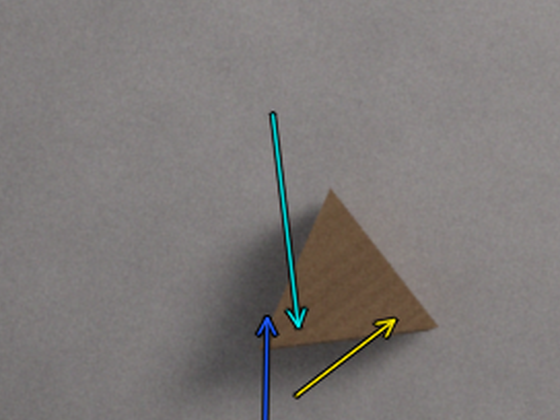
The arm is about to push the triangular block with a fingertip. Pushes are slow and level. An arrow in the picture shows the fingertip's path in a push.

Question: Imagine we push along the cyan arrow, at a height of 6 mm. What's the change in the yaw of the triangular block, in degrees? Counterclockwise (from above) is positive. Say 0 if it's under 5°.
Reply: 16
